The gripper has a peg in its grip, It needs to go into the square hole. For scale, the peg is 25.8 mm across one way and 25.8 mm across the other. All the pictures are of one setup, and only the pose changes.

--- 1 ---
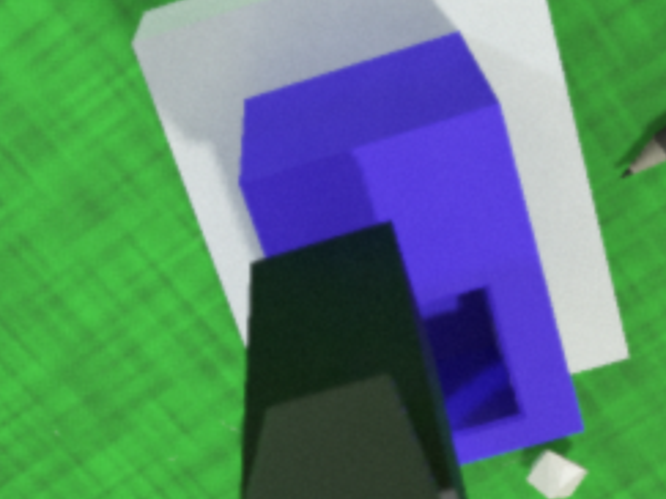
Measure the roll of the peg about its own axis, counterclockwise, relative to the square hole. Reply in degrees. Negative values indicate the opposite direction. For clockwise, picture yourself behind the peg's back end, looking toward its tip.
0
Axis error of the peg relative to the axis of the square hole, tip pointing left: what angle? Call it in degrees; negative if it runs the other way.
0
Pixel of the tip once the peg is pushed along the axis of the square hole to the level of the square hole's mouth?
(337, 267)

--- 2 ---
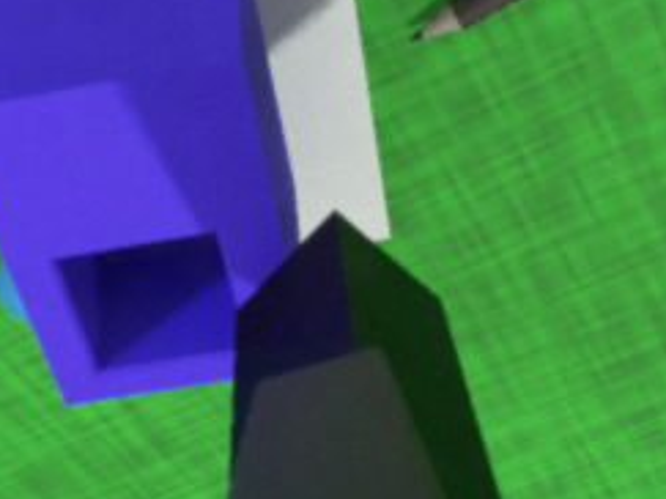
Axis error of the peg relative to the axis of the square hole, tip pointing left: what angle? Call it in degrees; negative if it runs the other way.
-2
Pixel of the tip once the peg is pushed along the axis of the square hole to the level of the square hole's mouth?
(334, 273)

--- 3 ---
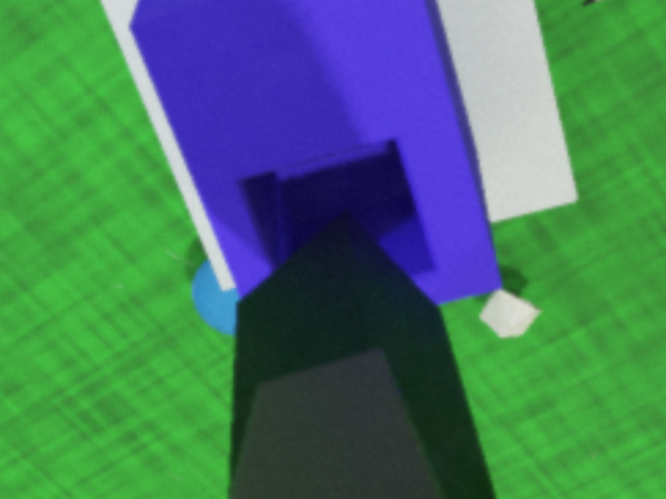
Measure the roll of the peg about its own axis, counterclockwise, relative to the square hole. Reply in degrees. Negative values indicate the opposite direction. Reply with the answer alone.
25
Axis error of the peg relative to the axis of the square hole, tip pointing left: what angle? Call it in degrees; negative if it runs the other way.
3
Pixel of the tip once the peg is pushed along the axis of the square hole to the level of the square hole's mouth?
(339, 246)

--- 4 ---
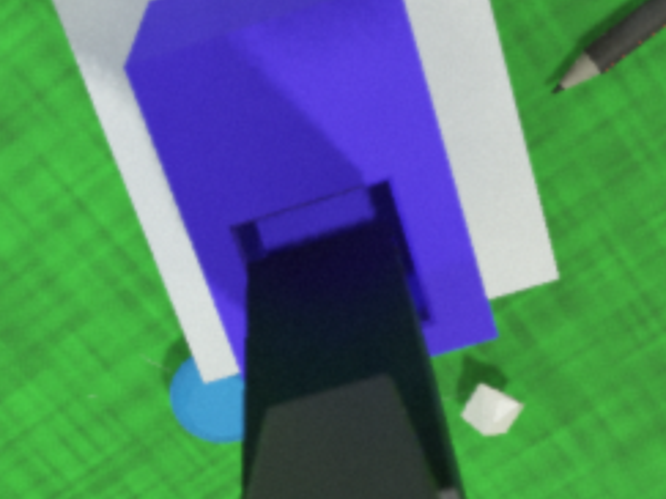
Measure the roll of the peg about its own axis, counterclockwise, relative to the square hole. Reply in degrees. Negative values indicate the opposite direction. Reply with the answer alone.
0
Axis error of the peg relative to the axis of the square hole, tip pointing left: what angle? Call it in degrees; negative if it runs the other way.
0
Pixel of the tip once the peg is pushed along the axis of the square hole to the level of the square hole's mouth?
(334, 276)

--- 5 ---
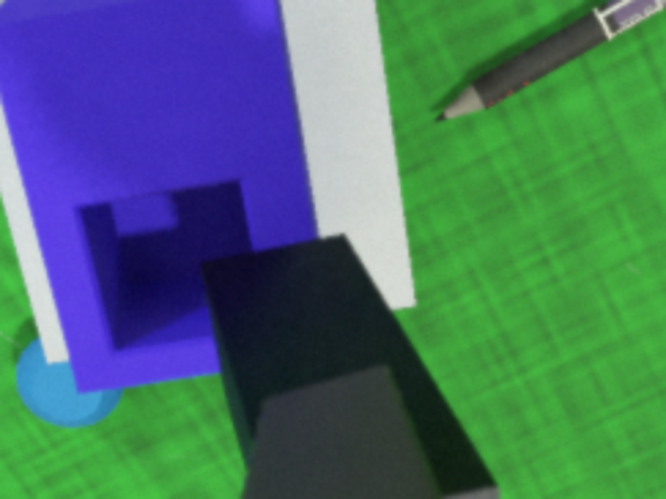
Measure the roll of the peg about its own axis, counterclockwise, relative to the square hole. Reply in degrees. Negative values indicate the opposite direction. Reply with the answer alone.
-1
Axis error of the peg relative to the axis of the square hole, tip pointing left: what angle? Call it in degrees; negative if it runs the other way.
9
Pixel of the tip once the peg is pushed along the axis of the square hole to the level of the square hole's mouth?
(282, 289)

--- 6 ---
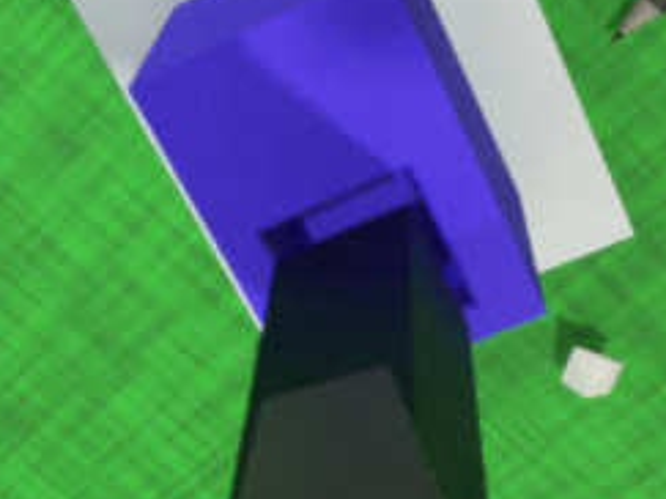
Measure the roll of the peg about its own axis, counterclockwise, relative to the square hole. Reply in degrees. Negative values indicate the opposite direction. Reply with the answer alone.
0
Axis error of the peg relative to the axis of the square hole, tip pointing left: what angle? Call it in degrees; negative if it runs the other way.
0
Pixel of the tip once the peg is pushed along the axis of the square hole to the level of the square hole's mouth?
(373, 267)

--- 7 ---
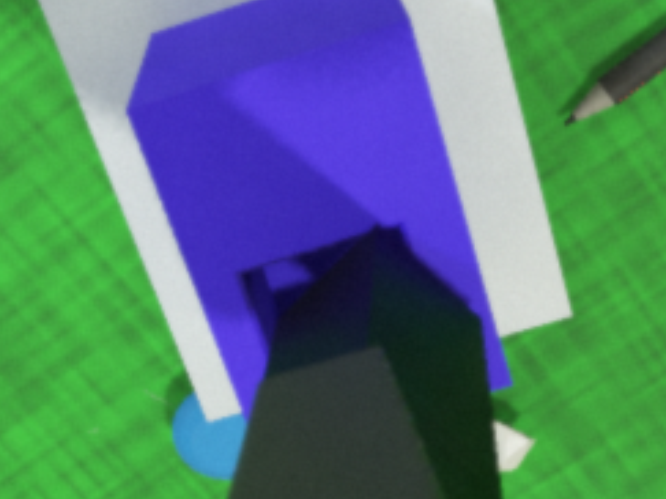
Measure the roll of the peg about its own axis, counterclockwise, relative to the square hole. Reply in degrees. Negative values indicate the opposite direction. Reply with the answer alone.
30
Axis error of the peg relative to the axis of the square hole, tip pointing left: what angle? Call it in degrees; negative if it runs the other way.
-6
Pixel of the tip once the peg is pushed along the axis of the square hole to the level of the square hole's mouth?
(377, 313)

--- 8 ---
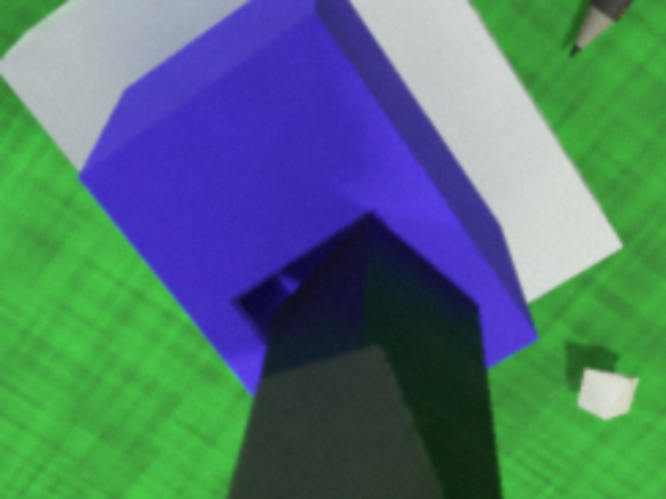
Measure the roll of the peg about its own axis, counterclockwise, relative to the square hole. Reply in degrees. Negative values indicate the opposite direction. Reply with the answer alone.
14
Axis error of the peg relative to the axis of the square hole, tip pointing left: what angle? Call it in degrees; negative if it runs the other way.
-3
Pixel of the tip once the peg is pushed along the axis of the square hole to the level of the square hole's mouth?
(375, 306)
